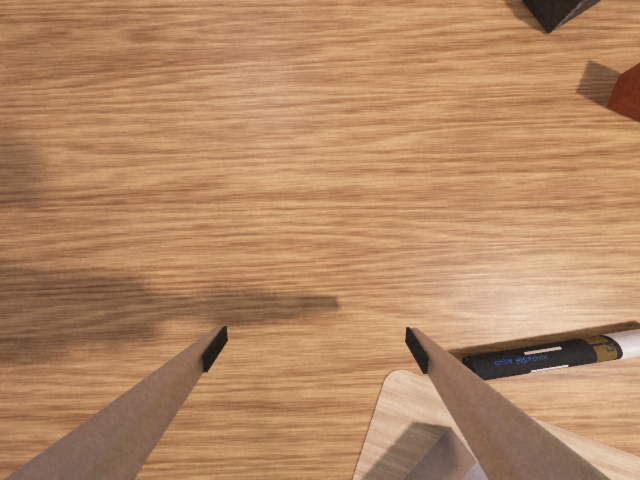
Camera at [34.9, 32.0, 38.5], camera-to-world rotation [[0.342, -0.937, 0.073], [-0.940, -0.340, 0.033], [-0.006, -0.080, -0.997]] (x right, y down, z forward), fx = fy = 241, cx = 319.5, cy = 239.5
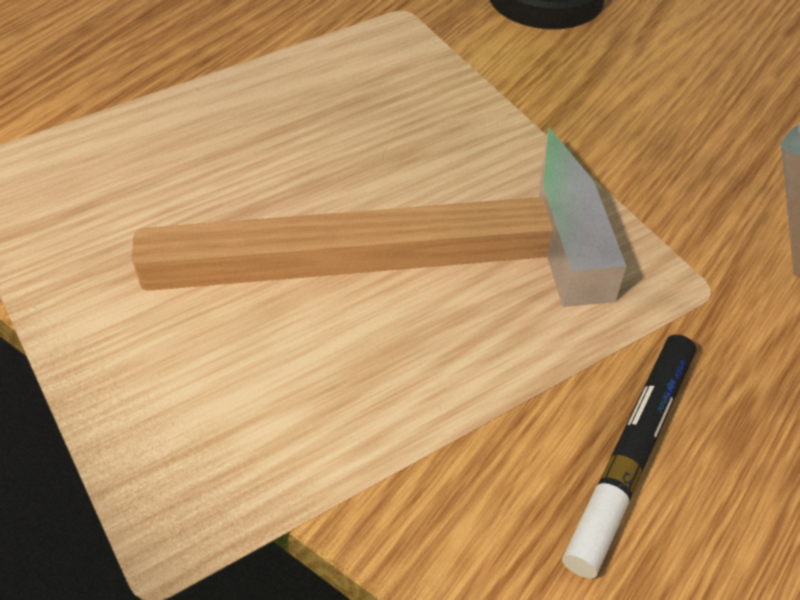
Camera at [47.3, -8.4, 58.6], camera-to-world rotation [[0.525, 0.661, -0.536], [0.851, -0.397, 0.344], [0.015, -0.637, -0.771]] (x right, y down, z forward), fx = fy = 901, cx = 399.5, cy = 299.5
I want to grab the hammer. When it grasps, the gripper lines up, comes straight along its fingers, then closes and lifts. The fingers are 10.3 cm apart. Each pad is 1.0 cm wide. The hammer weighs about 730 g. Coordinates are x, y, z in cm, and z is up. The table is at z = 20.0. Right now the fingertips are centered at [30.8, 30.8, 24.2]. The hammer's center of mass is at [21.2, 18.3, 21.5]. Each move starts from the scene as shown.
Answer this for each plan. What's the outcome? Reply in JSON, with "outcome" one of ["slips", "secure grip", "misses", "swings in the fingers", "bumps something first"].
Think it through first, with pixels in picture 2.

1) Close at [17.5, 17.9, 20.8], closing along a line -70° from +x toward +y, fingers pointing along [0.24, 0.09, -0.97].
Open fingertips: [451, 248] and [548, 155]
Their height above the table: 0.8 cm
Way in: a finger hits the hammer at [440, 223].
Answer: {"outcome": "bumps something first"}

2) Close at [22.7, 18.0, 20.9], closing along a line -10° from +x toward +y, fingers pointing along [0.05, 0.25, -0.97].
Open fingertips: [516, 193] and [602, 318]
Their height above the table: 0.9 cm
Way in: clear.
The fingers overlap it by 2.3 cm from their tips.
Width at the pads: 6.9 cm
Once gripped, the pads press on it about 15° from head-on.
Weight: about 730 g
Center of mass: [546, 227]
The pads can hold that.
Answer: {"outcome": "secure grip"}
